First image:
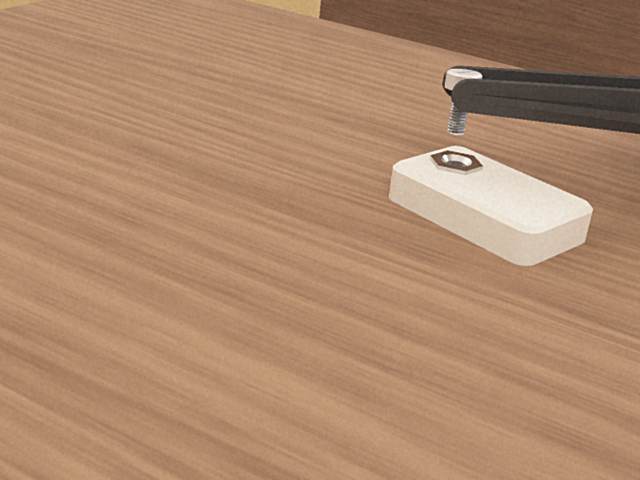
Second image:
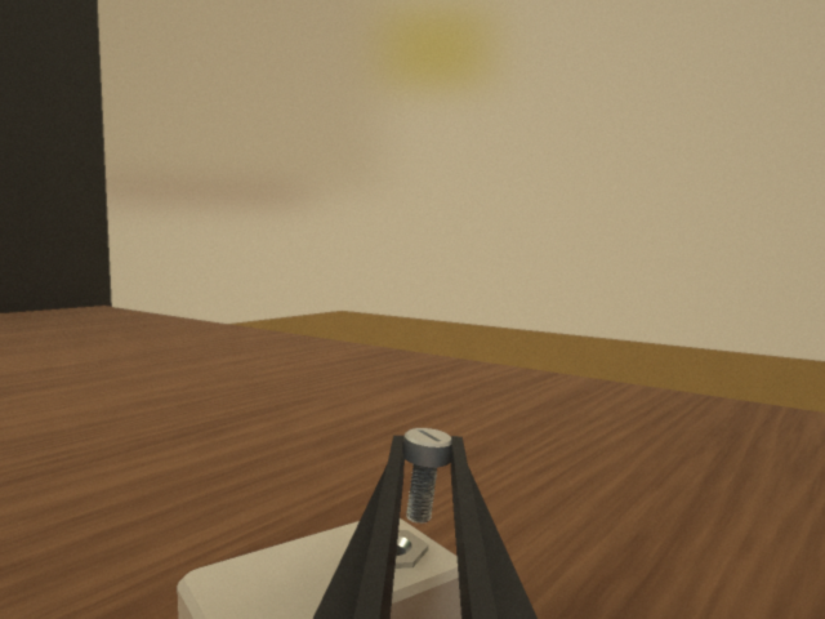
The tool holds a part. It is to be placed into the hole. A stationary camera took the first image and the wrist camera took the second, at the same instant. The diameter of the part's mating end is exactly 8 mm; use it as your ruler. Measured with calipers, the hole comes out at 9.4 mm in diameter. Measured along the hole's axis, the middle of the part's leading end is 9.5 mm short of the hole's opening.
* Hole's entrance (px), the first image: (456, 160)
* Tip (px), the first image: (455, 132)
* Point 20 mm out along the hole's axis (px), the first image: (464, 117)
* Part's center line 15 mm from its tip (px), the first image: (460, 99)
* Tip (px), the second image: (418, 517)
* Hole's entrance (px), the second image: (391, 545)
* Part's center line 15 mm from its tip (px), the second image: (424, 472)
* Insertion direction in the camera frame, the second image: [-0.01, 0.99, 0.11]
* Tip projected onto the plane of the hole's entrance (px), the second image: (418, 546)
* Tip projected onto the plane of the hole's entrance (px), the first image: (452, 152)
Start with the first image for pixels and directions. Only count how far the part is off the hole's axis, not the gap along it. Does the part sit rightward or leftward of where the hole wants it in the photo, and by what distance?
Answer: Leftward, 2 mm
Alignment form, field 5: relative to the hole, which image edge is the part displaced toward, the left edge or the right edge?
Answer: Left edge
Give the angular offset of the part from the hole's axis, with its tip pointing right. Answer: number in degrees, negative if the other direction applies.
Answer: 1
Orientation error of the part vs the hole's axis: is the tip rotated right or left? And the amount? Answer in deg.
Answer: 1° right
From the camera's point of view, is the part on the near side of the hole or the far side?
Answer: The far side.
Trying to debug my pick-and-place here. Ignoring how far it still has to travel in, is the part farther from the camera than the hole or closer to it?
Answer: Farther
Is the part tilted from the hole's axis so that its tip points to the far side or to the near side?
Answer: Near side
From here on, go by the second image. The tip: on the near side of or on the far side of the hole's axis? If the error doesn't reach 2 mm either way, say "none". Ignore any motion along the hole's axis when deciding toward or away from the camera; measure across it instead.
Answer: none
